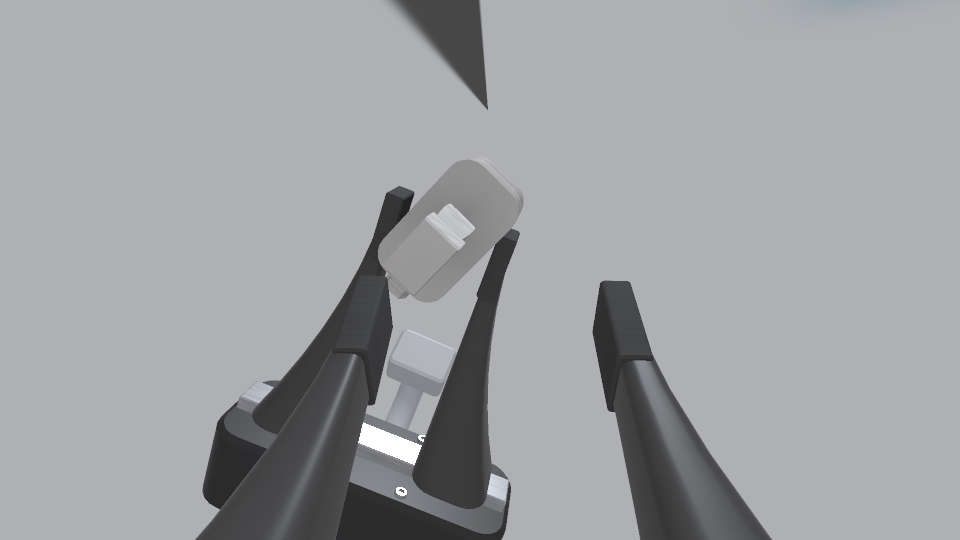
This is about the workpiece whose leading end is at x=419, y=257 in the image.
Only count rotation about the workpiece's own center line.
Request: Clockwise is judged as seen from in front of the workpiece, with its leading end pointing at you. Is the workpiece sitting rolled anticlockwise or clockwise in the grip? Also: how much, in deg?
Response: 24 deg clockwise
